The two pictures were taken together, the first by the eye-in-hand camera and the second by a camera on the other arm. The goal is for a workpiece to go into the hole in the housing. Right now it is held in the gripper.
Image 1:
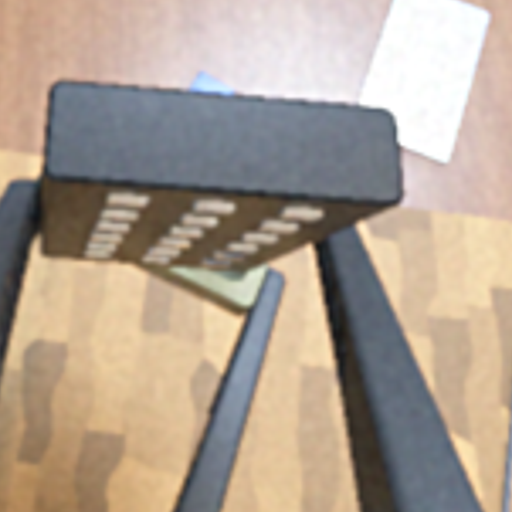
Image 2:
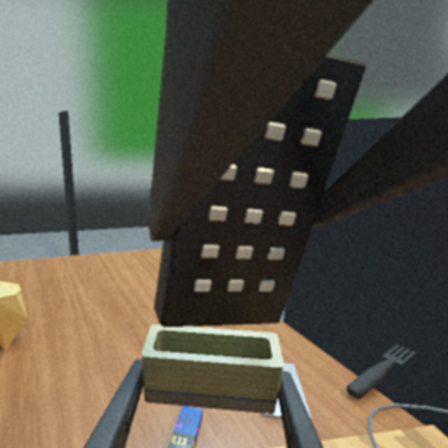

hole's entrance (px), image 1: (159, 211)
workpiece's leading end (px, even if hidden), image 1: (147, 233)
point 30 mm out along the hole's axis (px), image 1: (159, 180)
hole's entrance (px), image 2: (212, 344)
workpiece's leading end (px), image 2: (217, 316)
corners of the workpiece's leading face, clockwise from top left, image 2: (154, 308), (263, 306), (278, 323), (162, 328)
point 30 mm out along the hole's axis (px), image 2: (216, 280)
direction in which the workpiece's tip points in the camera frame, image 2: [-0.16, 0.88, 0.45]
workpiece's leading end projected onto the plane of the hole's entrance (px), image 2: (214, 358)
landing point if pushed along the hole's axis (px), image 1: (148, 250)
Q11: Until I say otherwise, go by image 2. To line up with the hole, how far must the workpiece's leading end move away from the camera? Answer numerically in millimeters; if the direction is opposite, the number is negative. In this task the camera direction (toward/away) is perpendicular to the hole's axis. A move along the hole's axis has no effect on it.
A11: 9.5
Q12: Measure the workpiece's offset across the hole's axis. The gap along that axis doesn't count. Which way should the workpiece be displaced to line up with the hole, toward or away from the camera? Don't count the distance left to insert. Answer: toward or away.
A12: away
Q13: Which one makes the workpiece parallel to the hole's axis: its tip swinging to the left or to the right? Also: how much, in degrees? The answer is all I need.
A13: 8 deg right
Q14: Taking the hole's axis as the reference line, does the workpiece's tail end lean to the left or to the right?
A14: right
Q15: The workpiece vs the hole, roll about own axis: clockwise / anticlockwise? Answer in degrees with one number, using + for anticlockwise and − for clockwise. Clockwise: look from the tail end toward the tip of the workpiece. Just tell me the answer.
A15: 22
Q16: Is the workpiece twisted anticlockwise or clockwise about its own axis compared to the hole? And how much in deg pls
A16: 22 deg anticlockwise
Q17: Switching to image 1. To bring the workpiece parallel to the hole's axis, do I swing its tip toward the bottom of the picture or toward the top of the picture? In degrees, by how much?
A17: 3 deg down
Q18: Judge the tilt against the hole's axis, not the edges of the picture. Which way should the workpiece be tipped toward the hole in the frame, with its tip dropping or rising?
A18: dropping
